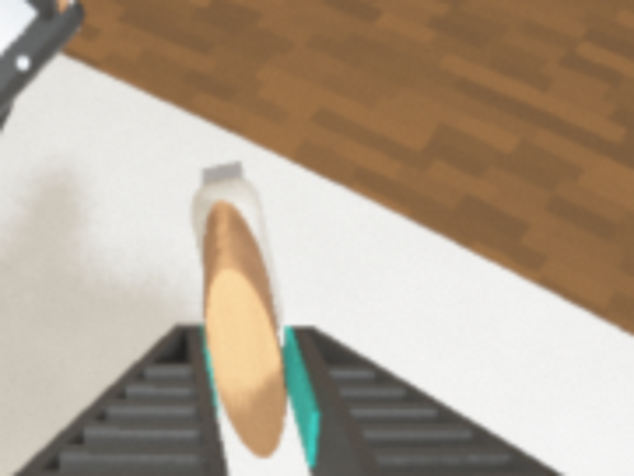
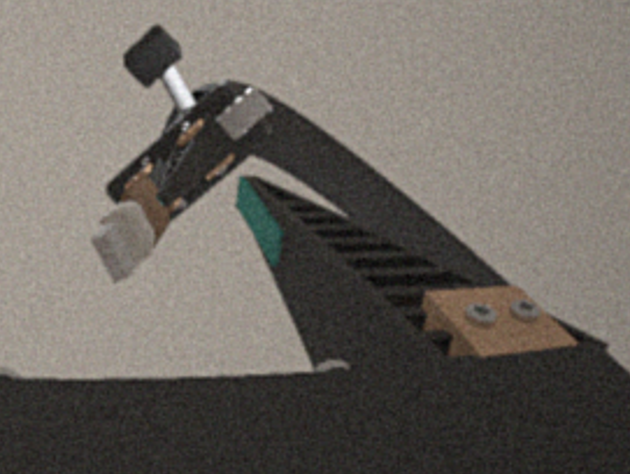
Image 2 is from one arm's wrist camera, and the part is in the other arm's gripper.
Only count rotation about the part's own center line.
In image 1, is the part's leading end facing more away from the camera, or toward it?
away

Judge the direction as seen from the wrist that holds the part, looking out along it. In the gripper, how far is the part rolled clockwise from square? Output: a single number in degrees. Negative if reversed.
-14
